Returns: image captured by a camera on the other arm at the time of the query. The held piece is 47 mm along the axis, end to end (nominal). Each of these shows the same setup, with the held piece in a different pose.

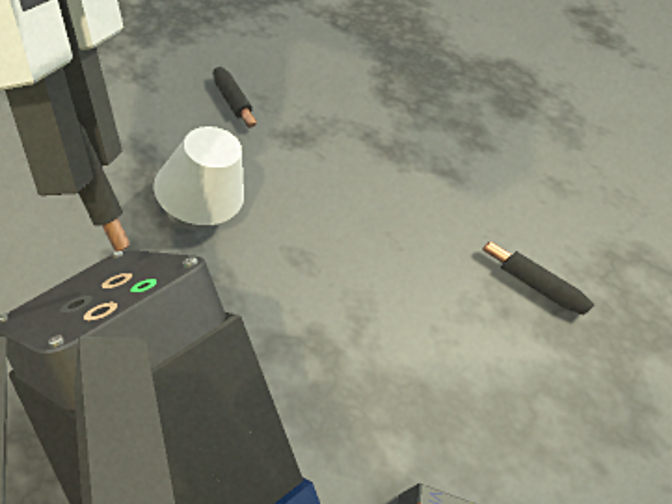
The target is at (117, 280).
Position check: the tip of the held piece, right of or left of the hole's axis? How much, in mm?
Right, 5.6 mm

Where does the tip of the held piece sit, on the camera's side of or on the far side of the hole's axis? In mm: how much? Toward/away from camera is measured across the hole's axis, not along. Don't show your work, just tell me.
Camera's side, 3.5 mm

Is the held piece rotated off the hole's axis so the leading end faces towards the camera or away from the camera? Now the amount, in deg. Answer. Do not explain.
Away, 4 degrees

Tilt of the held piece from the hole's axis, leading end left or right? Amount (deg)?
Right, 3 degrees

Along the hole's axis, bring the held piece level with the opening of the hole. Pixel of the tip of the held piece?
(134, 277)

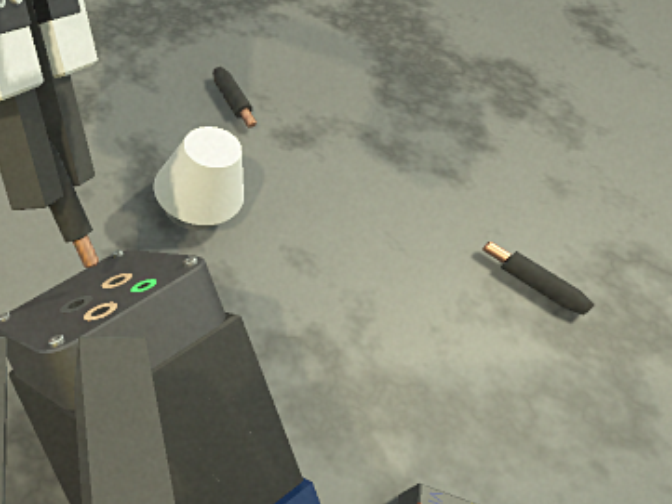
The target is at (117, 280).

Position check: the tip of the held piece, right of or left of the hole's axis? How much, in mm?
Left, 5.4 mm

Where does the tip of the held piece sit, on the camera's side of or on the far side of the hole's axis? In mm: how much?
Far side, 4.4 mm

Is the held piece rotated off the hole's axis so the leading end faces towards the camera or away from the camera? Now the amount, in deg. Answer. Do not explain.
Towards, 2 degrees

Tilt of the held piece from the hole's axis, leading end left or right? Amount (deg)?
Right, 1 degree

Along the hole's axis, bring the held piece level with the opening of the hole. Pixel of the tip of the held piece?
(100, 283)

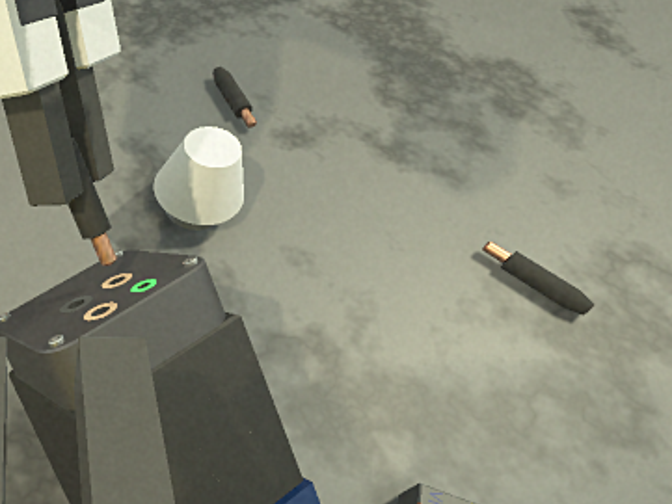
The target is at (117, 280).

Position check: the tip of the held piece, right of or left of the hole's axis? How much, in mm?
0.0 mm

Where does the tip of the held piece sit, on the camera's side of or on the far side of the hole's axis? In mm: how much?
0.0 mm

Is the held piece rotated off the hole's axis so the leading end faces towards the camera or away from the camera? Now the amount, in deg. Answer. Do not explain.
0 degrees

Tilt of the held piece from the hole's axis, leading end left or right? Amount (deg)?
0 degrees

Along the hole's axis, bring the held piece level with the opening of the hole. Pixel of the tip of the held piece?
(117, 280)

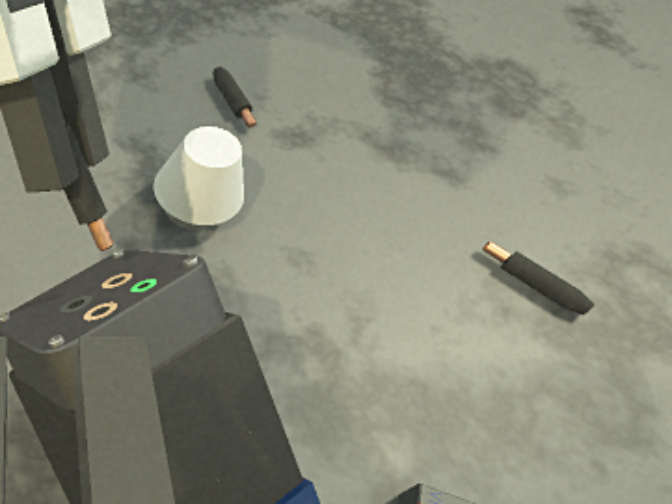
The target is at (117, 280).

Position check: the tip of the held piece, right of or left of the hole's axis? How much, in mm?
Right, 1.0 mm

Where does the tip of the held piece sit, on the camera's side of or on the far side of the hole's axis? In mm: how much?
Far side, 2.2 mm

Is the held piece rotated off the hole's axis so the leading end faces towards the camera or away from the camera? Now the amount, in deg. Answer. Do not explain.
Towards, 1 degree

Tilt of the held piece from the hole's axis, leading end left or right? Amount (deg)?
Right, 1 degree

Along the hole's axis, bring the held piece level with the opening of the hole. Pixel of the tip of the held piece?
(119, 277)

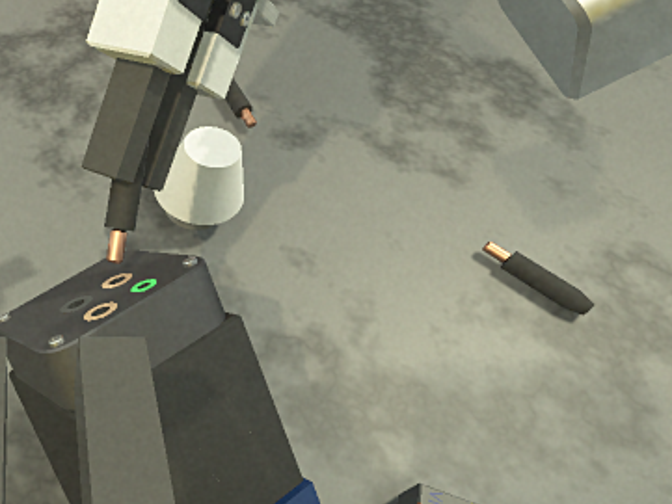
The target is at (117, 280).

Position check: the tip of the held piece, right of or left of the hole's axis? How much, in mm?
Right, 1.4 mm

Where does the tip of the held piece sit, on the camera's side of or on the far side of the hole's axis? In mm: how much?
Far side, 2.1 mm

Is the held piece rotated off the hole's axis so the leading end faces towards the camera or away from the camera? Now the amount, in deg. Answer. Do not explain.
Towards, 12 degrees

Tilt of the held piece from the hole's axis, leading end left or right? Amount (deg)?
Left, 32 degrees

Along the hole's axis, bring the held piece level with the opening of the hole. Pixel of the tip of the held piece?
(120, 277)

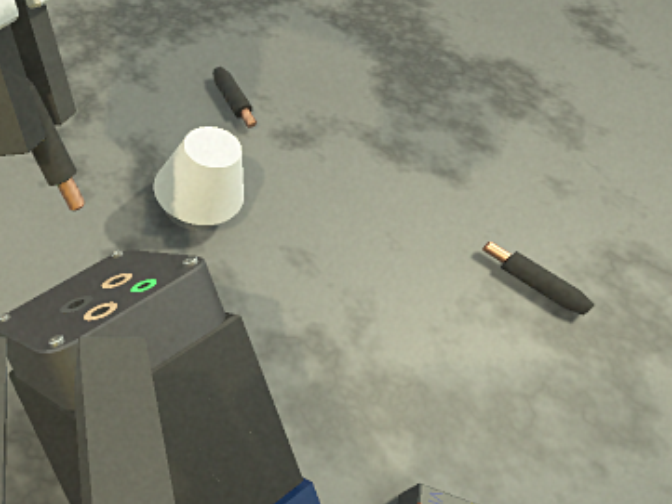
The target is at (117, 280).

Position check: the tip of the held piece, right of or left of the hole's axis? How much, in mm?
Left, 2.3 mm

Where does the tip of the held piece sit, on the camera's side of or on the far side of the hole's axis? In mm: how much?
Far side, 0.9 mm

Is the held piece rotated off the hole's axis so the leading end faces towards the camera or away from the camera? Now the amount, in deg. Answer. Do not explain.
Away, 7 degrees

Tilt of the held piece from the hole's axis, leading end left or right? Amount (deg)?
Right, 4 degrees

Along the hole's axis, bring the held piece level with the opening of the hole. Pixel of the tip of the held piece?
(110, 282)

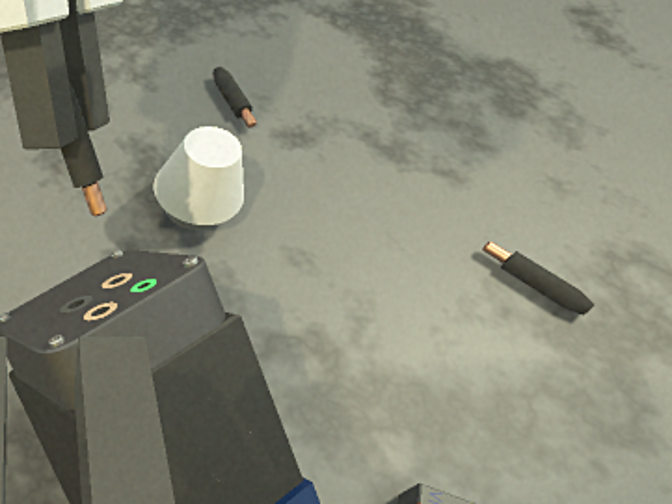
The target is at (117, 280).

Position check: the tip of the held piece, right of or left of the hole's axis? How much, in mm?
Right, 3.2 mm

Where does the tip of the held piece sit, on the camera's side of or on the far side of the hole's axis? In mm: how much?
Far side, 3.0 mm

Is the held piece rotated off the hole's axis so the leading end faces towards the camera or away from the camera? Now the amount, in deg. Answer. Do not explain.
0 degrees

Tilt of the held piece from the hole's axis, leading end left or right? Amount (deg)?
Left, 3 degrees

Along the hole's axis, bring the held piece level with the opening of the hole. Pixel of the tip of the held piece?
(125, 274)

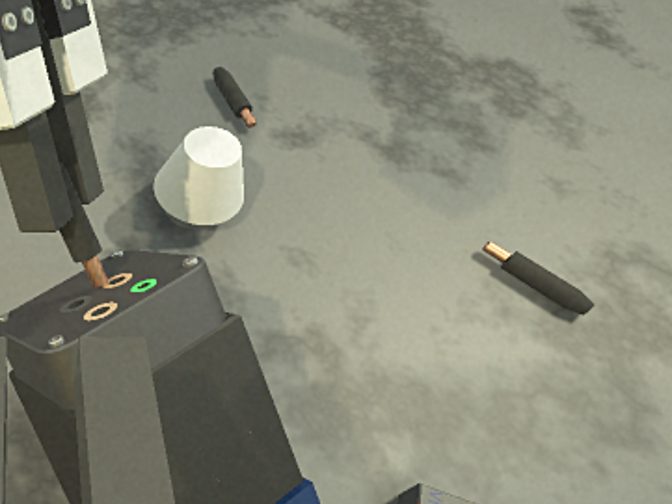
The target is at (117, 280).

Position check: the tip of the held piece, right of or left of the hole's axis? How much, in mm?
Left, 5.2 mm

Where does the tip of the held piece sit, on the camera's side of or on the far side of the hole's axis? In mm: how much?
Camera's side, 0.7 mm

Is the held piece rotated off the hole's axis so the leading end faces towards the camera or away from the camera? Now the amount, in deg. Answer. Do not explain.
Away, 2 degrees

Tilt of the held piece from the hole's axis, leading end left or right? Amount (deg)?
Right, 1 degree

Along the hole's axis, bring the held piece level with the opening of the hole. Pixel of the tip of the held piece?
(102, 287)
